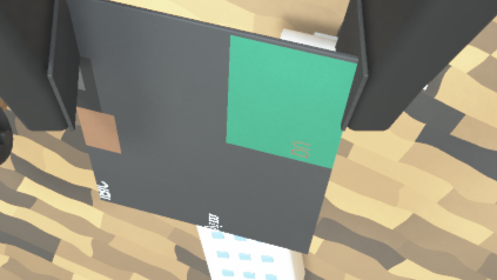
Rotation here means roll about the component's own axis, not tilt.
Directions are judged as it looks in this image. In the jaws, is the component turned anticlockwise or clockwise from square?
clockwise
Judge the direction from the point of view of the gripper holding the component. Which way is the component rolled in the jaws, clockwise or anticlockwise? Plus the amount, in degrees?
clockwise, 16°
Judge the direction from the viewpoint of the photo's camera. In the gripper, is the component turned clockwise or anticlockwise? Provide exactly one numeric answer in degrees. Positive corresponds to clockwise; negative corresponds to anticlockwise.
16
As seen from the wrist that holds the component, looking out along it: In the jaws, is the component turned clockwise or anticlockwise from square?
clockwise
